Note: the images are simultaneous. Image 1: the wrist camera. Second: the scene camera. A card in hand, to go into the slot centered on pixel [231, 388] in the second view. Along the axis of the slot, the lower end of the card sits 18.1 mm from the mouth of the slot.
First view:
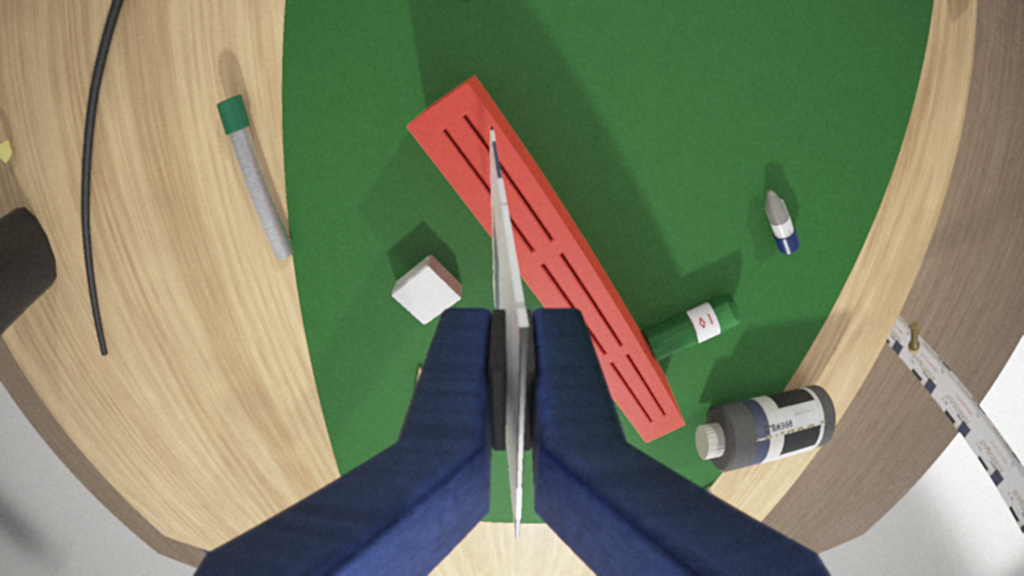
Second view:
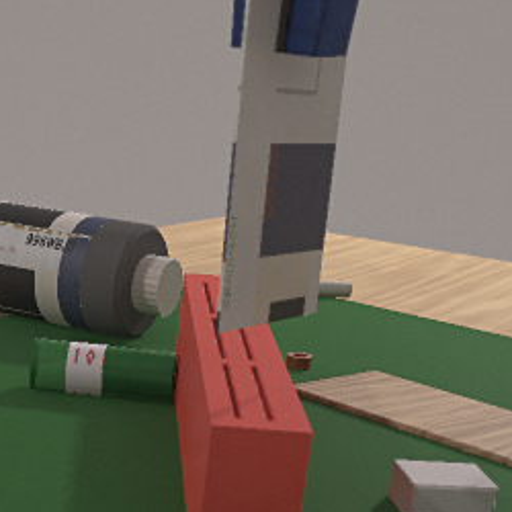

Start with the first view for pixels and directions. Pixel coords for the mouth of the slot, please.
(510, 180)
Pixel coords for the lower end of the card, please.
(492, 213)
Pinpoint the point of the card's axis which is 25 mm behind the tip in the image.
(496, 254)
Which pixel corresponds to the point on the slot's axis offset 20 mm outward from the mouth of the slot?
(512, 201)
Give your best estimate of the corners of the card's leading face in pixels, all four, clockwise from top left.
(489, 130), (493, 130), (495, 283), (493, 283)
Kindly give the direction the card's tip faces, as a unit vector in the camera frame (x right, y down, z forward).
[-0.08, -0.57, 0.82]
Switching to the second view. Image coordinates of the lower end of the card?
(268, 322)
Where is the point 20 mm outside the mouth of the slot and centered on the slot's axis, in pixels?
(241, 313)
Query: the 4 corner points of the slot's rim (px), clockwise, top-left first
(223, 364), (228, 364), (241, 416), (235, 416)
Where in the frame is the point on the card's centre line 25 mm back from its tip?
(279, 222)
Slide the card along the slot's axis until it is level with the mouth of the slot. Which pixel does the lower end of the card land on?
(259, 390)
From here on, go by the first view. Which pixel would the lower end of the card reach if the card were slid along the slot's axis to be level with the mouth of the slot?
(493, 193)
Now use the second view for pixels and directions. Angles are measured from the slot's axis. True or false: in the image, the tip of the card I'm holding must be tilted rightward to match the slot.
False
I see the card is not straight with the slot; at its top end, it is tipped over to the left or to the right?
It is tipped to the left.
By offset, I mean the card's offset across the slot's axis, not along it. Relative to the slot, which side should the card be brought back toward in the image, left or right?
Left
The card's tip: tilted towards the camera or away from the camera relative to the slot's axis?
Towards
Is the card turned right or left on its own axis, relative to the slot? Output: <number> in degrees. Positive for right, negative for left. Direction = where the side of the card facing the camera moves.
-33.3
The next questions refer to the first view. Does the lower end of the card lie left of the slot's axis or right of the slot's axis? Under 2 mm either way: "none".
Left
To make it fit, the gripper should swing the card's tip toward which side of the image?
Right
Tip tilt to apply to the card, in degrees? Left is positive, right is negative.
-3.0°
